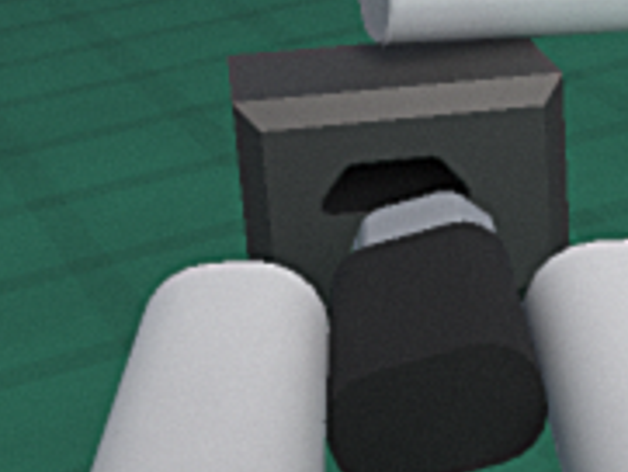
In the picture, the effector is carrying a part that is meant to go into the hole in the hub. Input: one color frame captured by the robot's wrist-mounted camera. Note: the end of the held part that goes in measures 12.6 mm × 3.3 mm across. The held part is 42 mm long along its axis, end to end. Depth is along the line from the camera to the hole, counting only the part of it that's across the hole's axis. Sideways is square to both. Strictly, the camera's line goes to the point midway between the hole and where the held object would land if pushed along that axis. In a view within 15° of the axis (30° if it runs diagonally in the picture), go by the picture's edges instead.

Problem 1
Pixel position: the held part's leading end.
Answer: (414, 214)

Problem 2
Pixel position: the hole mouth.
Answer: (394, 185)

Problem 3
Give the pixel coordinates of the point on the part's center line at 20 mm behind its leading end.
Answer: (423, 294)

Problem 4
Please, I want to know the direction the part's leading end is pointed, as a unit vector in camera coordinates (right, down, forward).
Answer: [-0.09, -0.29, 0.95]

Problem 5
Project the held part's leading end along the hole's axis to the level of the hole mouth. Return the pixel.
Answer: (391, 160)

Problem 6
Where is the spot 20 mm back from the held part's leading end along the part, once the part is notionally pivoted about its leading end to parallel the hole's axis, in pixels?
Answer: (447, 292)

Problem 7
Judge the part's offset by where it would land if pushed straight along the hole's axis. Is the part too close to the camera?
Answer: Yes.

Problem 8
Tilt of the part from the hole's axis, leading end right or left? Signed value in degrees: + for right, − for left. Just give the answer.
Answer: +5

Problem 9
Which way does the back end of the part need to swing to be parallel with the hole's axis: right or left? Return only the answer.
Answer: right

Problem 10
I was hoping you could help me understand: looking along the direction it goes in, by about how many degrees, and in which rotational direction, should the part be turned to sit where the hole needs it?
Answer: 12° clockwise
